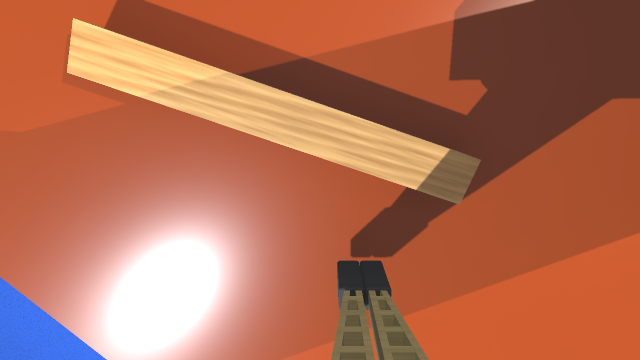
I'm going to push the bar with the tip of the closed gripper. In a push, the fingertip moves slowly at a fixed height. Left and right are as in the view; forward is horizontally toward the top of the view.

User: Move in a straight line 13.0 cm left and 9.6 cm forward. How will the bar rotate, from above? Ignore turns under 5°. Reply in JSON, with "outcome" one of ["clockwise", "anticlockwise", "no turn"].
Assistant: {"outcome": "no turn"}
